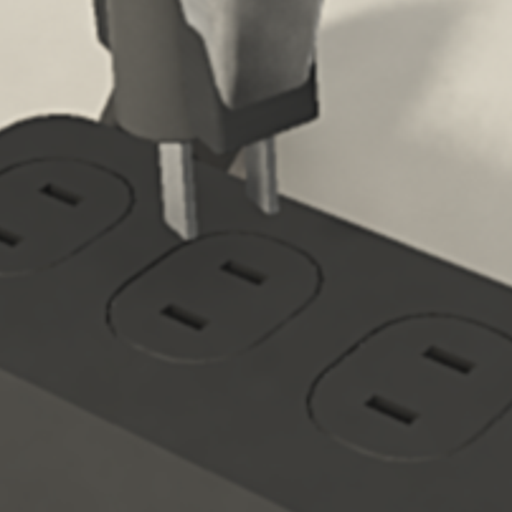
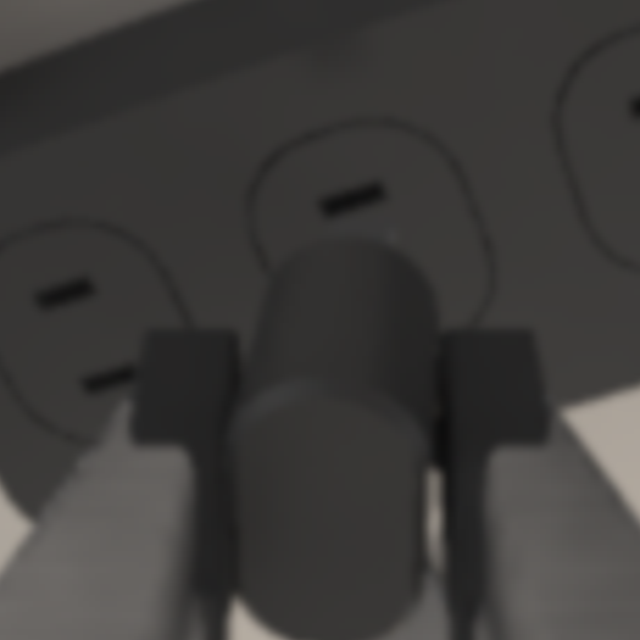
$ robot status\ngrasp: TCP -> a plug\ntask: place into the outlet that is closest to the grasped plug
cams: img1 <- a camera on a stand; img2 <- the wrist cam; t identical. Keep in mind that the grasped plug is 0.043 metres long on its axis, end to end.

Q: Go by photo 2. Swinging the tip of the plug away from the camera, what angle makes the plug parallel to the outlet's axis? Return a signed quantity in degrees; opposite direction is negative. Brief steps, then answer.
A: If it were straight, the plug would be seen about 31° from end-on
It's seen about 28° from end-on
Its rear end leans 31 - 28 = 3° closer to the camera, so its tip points farther from the camera
Answer: -3
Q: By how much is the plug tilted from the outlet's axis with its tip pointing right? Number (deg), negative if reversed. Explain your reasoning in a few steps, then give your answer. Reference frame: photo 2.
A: Tip at [363, 279]
30 mm back along its center line: [339, 439]
If it were straight, that would be at [360, 455]
The difference has a component of 21.2 px left
At about 11.49 px/mm, that's 21.2 / 11.49 = 1.8 mm
Its rear end leans asin(1.8 / 30) = 3° that way, so its tip points right
Answer: 3
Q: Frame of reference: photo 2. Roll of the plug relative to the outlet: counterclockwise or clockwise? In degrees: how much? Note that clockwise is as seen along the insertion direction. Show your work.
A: Across its tip, its midline runs from [333, 278] to [393, 280]
Matched to the outlet, that would run from [335, 287] to [392, 270]
So it's rolled about 21° clockwise
Answer: clockwise, 21°
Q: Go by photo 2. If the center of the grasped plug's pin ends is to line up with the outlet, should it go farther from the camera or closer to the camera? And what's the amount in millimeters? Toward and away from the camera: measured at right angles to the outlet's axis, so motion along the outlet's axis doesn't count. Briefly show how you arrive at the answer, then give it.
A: Photo 2: tip at [363, 279], outlet at [372, 247]
Photo 1: tip at [222, 218], outlet at [215, 294]
Let g be the gap along the axis, d the offset away from photo 2's camera, and s the offset to the right in photo 2
s ≈ -0.9 mm
In photo 2 it looks 3.4 mm out along the axis: 0.49 g + 0.87 d = 3.4
In photo 1 it looks 10.3 mm out along the axis: 0.81 g - 0.25 d - 0.53 s = 10.3
Solving: g = 11.4 mm, d = -2.5 mm
Answer: farther, 2.5 mm
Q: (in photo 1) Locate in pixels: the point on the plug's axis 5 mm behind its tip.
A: [220, 186]
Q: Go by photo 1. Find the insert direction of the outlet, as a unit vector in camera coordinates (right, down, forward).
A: [0.03, 0.85, 0.53]
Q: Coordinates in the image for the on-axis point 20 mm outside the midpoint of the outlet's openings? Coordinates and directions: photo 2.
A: [372, 345]
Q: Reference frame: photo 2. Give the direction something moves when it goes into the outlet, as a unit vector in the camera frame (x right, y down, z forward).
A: [0.02, -0.51, 0.86]
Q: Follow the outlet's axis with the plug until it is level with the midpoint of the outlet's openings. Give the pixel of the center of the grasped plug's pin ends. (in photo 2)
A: [364, 226]
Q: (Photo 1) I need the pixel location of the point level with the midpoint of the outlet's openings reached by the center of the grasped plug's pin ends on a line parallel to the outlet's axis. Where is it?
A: [228, 284]
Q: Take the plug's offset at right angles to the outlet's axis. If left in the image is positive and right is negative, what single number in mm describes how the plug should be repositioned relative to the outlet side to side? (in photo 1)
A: +1.9 mm
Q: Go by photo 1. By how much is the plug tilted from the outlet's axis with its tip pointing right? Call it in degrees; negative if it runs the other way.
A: -1
